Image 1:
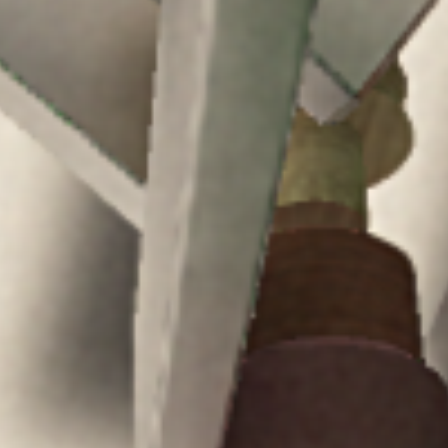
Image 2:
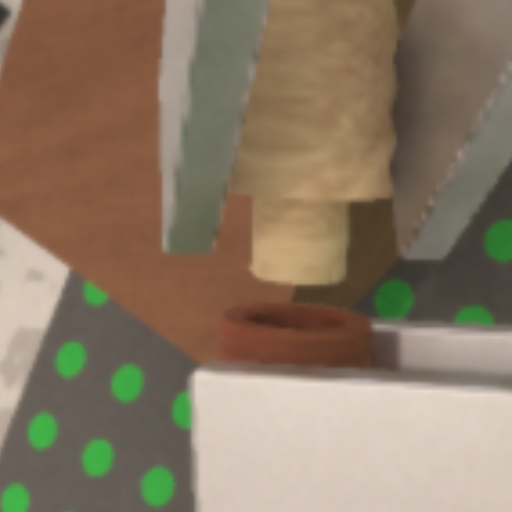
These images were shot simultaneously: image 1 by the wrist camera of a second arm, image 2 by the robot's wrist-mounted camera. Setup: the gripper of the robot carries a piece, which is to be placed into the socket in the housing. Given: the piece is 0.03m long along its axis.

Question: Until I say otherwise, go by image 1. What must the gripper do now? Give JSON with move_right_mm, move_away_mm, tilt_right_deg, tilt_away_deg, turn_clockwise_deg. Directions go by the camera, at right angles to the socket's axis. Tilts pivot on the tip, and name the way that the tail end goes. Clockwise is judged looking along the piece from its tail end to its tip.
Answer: {"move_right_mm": 0.1, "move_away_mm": 0.1, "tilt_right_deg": 0, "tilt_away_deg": 0, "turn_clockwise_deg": 0}
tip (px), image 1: [311, 230]
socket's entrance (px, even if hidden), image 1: [316, 275]
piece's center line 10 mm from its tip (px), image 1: [302, 123]
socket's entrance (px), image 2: [296, 317]
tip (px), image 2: [298, 276]
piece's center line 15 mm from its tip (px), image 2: [303, 113]
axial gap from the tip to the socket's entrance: 3.9 mm
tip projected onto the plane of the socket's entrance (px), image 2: [296, 317]
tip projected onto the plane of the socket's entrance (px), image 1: [315, 274]
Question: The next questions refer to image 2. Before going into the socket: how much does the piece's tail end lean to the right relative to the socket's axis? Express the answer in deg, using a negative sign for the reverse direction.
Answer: 0
